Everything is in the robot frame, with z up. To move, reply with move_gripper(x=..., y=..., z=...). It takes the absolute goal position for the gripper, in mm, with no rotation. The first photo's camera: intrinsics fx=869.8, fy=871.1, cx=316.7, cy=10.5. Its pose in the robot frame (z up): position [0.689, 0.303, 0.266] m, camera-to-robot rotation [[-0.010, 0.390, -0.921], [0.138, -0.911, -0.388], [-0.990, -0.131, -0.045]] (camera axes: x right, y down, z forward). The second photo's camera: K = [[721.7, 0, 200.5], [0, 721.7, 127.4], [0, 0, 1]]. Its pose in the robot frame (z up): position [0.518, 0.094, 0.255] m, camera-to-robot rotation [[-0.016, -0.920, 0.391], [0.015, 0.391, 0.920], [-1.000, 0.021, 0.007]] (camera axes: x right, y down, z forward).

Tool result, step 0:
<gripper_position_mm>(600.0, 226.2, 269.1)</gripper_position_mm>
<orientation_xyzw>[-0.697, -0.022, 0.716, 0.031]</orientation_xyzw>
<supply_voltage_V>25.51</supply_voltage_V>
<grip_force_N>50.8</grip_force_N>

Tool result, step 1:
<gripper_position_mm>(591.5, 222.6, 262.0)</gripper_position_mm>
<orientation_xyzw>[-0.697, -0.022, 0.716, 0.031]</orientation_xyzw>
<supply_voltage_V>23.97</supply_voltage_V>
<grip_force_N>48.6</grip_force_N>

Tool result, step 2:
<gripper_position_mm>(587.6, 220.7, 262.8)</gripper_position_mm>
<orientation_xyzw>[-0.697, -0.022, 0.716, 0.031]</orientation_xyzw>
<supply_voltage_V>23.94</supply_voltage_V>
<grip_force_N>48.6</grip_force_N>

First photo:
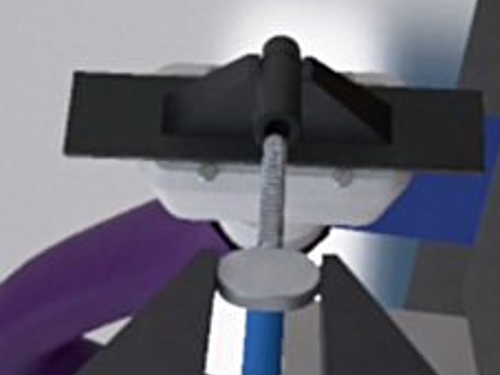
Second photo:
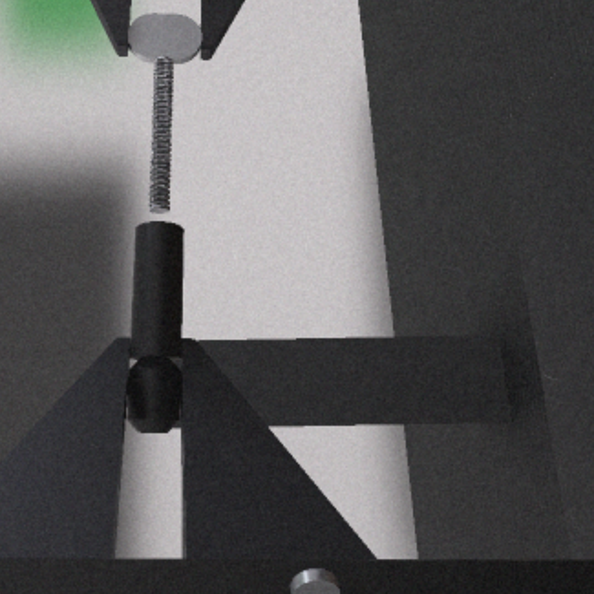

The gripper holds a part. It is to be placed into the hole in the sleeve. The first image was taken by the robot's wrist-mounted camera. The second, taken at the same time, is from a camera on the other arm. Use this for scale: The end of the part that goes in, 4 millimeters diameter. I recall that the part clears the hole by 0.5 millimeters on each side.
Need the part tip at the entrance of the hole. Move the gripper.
move_gripper(x=584.9, y=221.9, z=262.7)

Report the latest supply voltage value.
23.94 V
